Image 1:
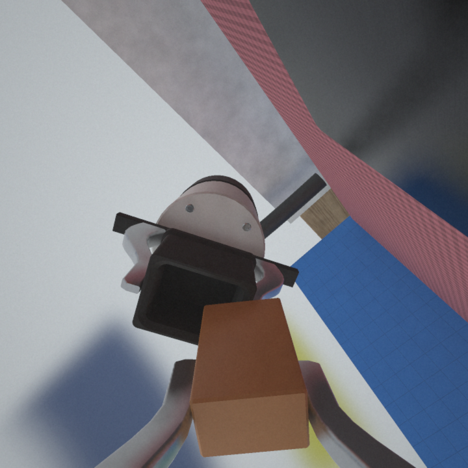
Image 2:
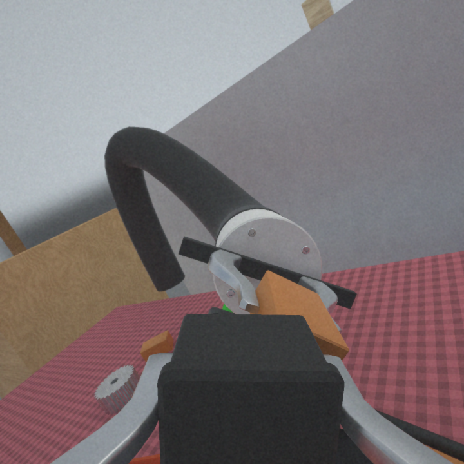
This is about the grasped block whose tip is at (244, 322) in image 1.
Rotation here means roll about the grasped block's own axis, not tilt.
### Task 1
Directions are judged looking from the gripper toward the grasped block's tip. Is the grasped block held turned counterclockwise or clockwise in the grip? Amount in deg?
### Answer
counterclockwise, 8°
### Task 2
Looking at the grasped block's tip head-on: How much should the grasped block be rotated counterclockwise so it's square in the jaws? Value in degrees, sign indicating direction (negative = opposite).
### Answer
8
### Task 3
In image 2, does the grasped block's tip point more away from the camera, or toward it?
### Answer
toward
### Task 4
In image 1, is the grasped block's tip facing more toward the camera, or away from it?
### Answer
away
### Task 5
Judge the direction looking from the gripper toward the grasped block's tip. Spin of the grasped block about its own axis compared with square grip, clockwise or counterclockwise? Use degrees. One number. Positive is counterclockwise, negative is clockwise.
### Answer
8
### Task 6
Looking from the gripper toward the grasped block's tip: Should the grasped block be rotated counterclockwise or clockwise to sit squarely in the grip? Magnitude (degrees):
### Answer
clockwise, 8°
